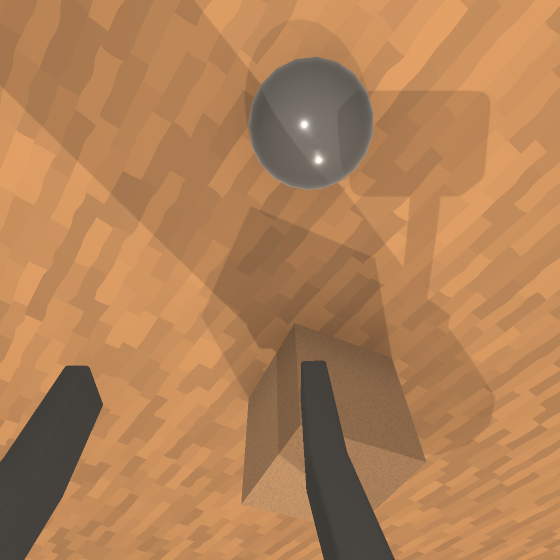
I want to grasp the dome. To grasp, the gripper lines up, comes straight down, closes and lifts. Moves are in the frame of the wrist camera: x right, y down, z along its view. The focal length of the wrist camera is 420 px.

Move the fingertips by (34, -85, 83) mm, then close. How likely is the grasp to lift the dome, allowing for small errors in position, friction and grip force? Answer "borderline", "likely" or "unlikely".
unlikely

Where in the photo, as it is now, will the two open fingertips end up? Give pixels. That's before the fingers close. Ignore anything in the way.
(238, 172) and (361, 169)

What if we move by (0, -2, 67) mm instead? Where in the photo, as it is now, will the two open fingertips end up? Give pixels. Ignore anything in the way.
(160, 345) and (293, 342)

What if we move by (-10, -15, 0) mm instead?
(61, 337) and (265, 333)
